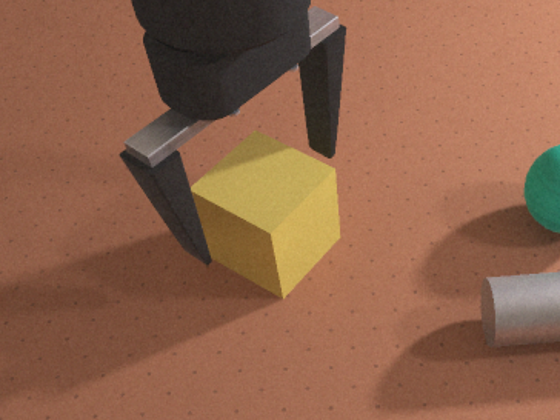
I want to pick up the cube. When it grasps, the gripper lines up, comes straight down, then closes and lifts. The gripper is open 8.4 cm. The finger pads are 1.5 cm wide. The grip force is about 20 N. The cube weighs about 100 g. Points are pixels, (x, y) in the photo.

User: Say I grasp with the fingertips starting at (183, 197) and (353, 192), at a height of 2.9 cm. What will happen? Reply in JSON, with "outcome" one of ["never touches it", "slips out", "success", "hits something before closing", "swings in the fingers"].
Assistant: {"outcome": "success"}
